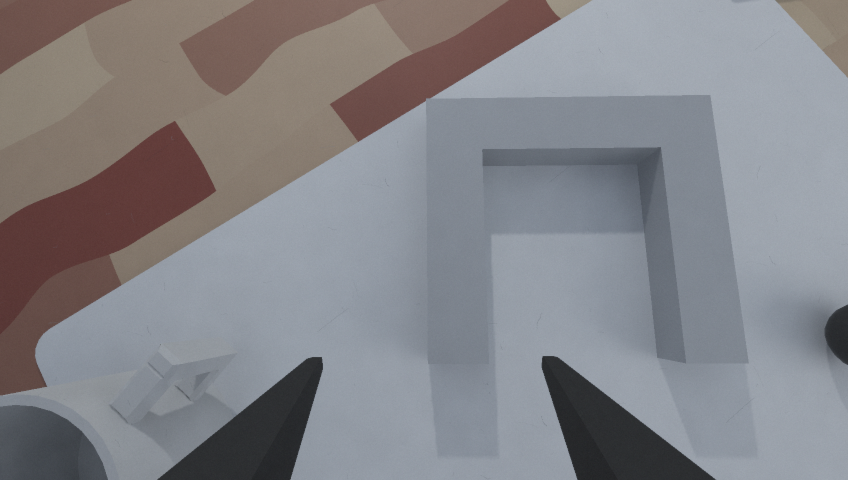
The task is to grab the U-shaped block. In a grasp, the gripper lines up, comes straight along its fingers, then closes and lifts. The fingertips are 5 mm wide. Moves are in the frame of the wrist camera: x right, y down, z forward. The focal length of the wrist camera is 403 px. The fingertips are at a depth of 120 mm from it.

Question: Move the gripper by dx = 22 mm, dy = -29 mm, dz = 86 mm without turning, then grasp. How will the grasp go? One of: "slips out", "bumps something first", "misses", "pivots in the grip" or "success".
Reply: success
